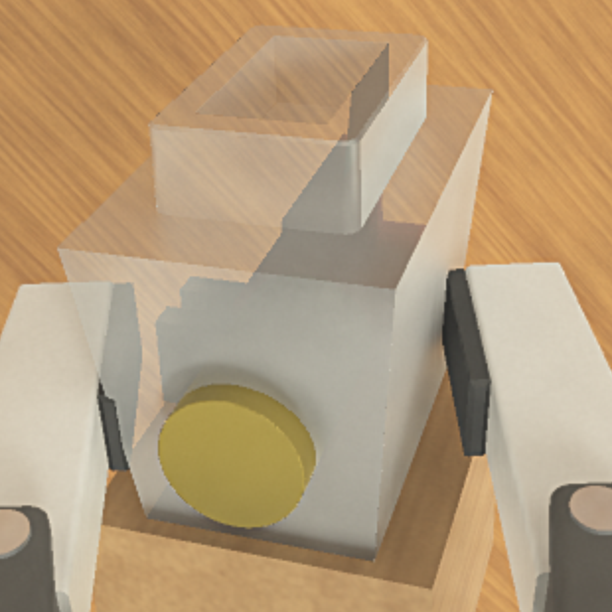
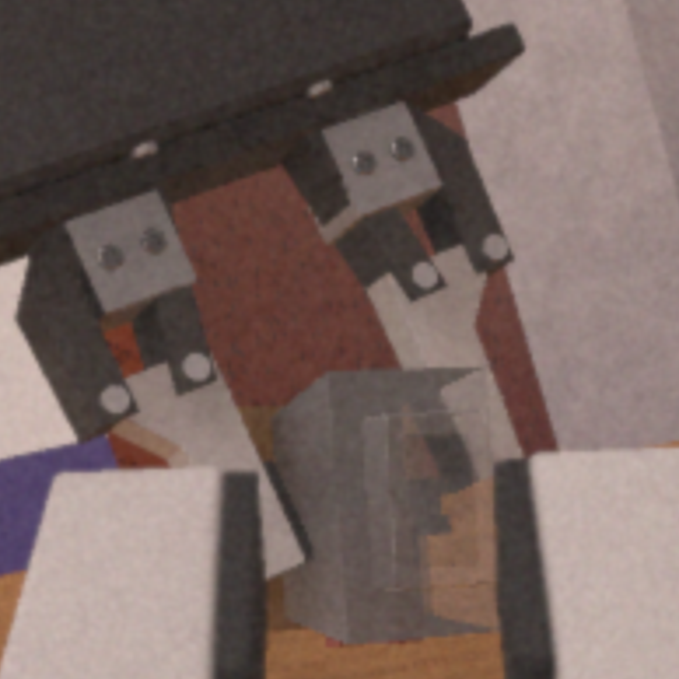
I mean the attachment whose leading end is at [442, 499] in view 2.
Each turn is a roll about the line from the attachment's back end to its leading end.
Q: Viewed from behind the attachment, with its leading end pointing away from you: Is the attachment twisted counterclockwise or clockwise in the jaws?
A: Counterclockwise
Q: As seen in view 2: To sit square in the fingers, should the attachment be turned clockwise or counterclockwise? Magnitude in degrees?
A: Counterclockwise, 18.9 degrees
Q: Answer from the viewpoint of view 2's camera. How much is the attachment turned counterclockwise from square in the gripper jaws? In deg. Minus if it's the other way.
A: -18.9
